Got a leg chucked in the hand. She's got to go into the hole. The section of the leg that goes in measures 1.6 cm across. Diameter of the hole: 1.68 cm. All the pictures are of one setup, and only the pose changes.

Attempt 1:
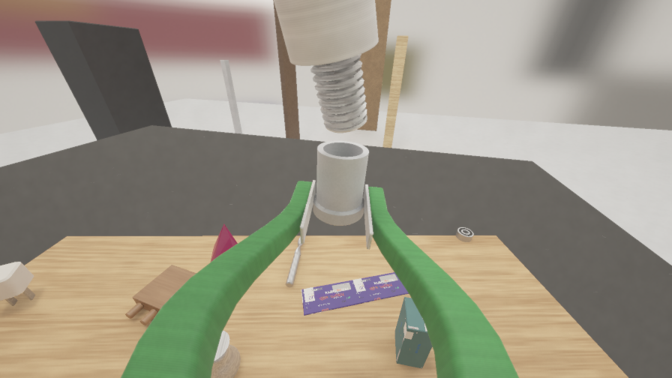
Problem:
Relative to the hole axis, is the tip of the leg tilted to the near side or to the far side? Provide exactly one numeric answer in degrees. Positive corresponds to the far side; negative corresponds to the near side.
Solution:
15
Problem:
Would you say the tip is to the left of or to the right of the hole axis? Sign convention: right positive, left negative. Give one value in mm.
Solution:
0.2
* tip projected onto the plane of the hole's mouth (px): (343, 155)
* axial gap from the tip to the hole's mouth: 13.0 mm

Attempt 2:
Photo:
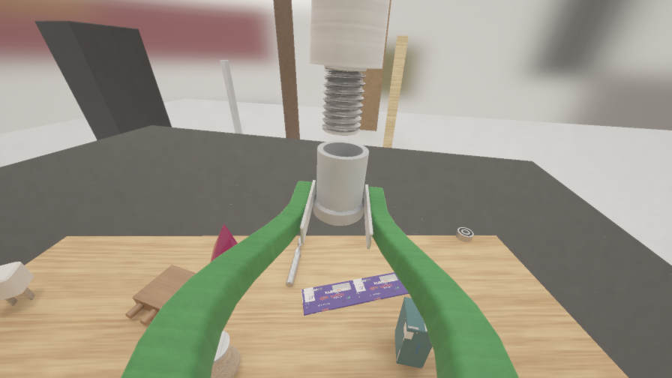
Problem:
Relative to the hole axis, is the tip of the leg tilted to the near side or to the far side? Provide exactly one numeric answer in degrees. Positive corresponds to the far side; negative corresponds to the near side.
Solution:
0
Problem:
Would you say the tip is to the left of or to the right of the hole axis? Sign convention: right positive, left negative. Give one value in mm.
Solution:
-1.6
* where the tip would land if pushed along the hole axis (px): (339, 146)
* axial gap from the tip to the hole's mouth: 7.1 mm

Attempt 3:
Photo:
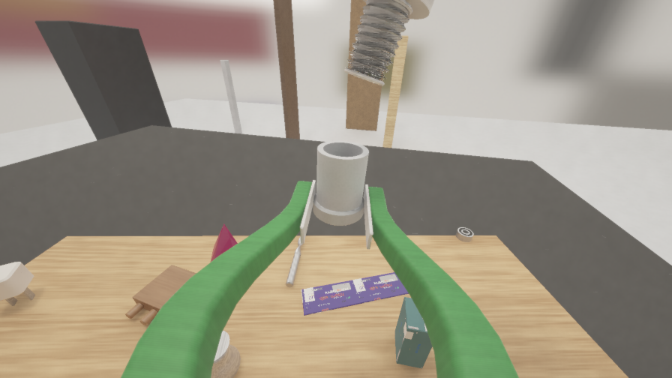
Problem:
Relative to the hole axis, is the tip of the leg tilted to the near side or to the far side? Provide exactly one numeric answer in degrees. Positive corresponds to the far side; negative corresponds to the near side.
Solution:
-4
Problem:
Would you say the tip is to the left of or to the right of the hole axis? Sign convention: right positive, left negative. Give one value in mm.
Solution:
5.3
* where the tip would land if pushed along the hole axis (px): (356, 148)
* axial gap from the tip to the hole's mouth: 26.6 mm
